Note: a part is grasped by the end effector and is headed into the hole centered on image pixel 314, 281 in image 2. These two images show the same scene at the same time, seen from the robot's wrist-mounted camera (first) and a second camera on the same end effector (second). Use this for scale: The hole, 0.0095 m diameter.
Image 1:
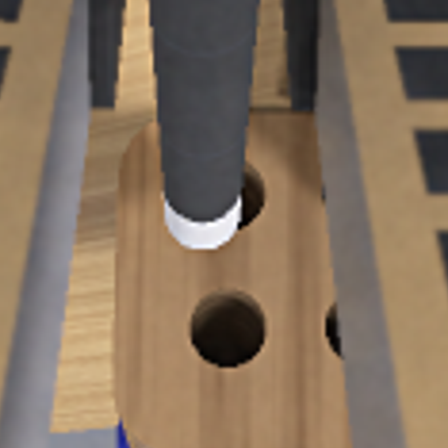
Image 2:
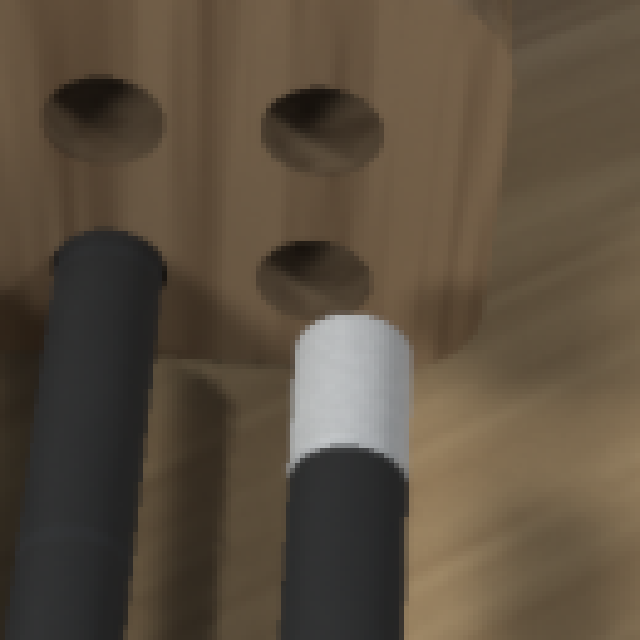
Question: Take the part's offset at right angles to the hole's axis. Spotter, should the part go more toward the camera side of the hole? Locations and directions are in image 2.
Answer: No
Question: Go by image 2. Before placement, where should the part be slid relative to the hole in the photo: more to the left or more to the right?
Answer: It should be slid more to the left.
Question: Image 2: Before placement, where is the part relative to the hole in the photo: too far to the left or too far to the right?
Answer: It's too far to the right.
